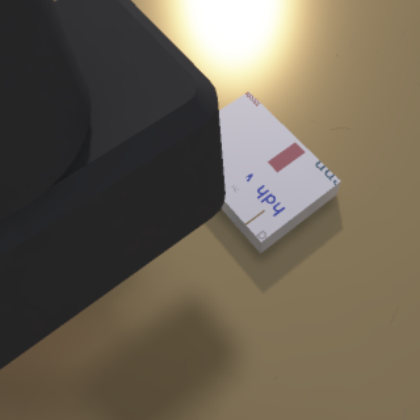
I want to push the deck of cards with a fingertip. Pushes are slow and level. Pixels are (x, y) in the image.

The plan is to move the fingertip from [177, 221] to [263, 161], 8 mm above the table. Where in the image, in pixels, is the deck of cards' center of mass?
[254, 167]

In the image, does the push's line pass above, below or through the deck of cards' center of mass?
Through it

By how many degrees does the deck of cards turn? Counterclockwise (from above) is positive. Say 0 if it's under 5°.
0
